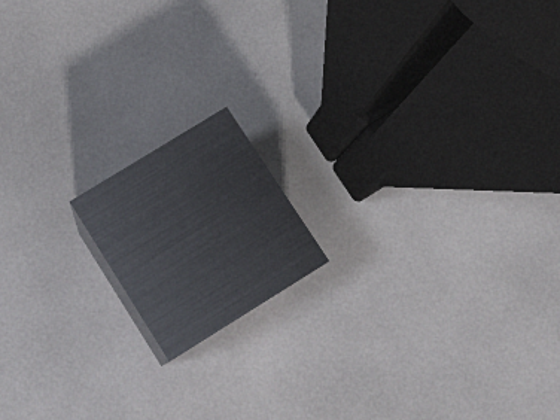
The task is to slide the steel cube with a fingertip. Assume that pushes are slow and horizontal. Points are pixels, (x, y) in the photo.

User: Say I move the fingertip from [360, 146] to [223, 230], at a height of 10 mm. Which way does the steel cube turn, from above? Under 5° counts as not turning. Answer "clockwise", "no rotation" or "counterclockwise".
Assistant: no rotation
